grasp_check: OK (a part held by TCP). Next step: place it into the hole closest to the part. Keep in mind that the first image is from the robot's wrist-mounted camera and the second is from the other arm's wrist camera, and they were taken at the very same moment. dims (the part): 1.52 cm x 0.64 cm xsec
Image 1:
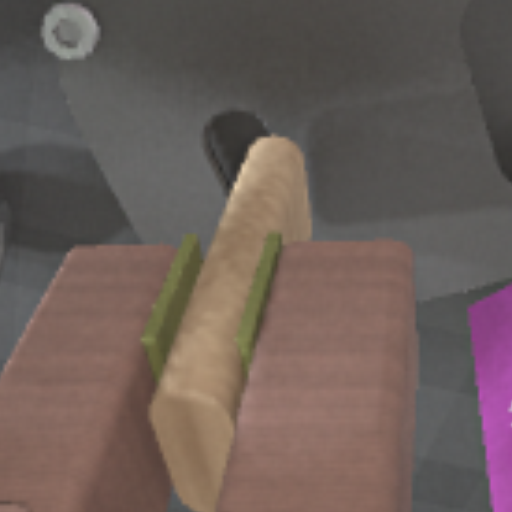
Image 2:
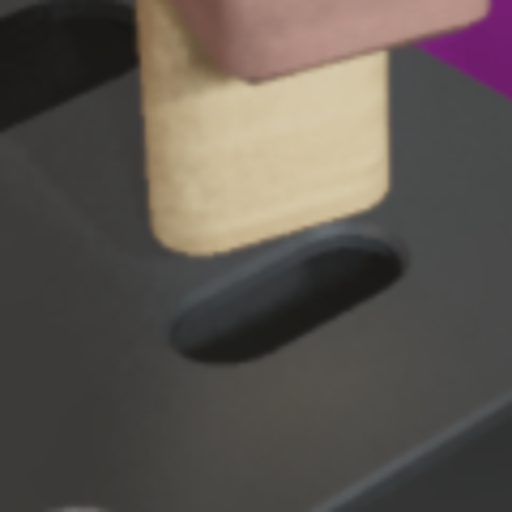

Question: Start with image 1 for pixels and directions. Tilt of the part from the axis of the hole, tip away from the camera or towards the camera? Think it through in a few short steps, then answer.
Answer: If it were straight, the part would be seen about 30° from end-on
It's seen about 33° from end-on
Its back end leans 33 - 30 = 3° away from the camera, so its tip points towards the camera
Answer: towards
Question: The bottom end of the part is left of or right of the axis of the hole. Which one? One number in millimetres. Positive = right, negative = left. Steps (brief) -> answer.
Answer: Tip at [280, 195], hole at [252, 173]
Gap along the axis ≈ 4.2 mm
Pushed straight in, it lands at [283, 178]
Its miss has a component of 31.9 px right
Scale that way ≈ 8.46 px/mm
Offset = 31.9 / 8.46 = 3.8 mm
Answer: 3.8
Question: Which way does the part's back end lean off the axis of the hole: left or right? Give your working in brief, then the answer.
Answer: Tip at [280, 195]
30 mm back along its center line: [225, 377]
If it were straight, that would be at [244, 371]
The difference has a component of 17.9 px left
At about 11.64 px/mm, that's 17.9 / 11.64 = 1.5 mm
Its back end leans asin(1.5 / 30) = 3° that way, so its tip points right
Answer: left
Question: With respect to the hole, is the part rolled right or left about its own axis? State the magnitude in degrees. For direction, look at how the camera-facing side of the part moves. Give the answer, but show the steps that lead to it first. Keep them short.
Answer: Across its tip, its midline runs from [252, 196] to [307, 194]
Matched to the hole, that would run from [254, 202] to [306, 188]
So it's rolled about 16° right
Answer: 16° right
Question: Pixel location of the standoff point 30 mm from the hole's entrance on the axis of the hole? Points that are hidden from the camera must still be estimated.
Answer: [208, 334]
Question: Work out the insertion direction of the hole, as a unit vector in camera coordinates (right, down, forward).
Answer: [-0.05, -0.62, 0.78]
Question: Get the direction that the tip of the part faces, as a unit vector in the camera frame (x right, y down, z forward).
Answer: [0.01, -0.64, 0.77]
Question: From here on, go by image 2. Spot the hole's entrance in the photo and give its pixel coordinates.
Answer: [287, 291]
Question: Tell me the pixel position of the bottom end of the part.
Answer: [271, 202]
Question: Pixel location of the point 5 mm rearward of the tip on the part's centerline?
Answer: [268, 136]
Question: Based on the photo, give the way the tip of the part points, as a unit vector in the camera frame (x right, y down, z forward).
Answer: [-0.05, 0.83, 0.55]
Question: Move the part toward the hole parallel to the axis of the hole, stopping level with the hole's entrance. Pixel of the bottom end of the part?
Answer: [276, 256]
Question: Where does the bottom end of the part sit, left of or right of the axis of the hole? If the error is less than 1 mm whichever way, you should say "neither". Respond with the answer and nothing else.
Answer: neither
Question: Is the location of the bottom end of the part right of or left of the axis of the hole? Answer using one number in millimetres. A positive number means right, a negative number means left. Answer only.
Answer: -0.5
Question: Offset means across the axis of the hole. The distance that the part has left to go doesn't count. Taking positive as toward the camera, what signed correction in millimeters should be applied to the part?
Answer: +3.8 mm
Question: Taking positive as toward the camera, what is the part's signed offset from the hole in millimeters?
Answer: -3.8 mm
